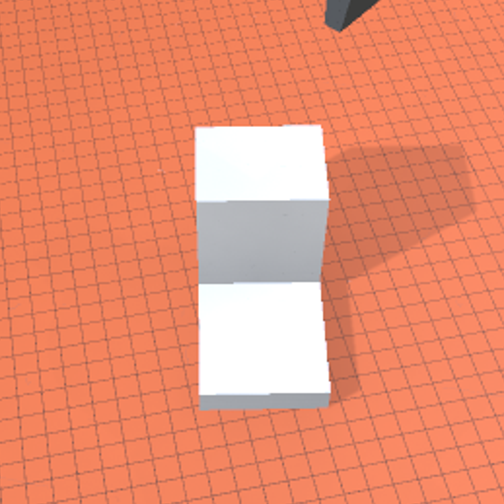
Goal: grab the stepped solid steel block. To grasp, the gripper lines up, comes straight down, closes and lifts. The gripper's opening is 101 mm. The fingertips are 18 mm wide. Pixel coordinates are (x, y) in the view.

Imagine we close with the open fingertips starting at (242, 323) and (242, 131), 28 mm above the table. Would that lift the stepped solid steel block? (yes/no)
yes
